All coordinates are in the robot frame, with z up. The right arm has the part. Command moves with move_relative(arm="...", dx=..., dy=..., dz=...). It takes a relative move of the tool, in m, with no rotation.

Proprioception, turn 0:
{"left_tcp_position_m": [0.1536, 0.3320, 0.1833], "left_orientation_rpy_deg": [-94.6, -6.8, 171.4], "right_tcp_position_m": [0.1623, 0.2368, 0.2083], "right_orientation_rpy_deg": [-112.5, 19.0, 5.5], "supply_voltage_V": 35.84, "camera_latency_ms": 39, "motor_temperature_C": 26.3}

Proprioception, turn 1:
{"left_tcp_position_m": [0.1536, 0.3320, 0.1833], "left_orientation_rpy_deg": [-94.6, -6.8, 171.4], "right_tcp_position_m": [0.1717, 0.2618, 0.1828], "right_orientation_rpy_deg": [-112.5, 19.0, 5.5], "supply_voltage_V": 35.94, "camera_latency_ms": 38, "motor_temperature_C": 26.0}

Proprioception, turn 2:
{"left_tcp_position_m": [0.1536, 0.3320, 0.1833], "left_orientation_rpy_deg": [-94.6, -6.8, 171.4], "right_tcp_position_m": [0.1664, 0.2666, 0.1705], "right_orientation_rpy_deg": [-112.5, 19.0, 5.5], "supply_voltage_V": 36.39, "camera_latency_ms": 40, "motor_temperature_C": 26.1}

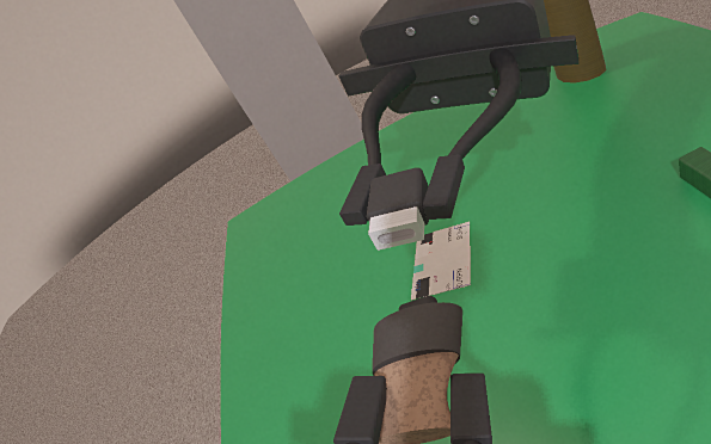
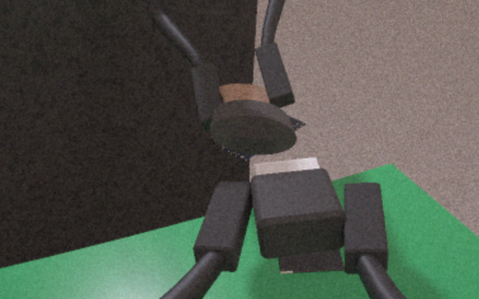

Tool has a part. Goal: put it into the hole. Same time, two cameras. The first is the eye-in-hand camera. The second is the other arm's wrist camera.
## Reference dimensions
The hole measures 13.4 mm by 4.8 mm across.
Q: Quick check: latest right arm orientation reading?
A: [-112.5, 19.0, 5.5]
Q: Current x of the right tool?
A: 0.1664 m
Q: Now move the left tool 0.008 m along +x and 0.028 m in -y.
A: move_relative(arm="left", dx=0.0080, dy=-0.0280, dz=0.0000)
